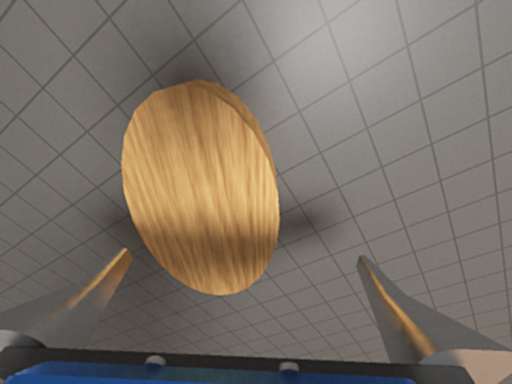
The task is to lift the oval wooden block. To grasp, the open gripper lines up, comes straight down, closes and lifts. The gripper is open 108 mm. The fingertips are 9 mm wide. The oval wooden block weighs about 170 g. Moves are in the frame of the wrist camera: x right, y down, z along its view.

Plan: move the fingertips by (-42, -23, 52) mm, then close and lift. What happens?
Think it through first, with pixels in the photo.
Open fingertips: (113, 202) and (264, 205)
Their height above the table: 3 mm
Way in: a finger hits the oval wooden block at (264, 233).
Answer: A finger hits the oval wooden block on the way in.

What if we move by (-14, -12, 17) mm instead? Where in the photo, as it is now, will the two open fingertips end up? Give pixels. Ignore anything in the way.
(123, 224) and (317, 229)

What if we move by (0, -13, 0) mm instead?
(130, 227) and (357, 233)
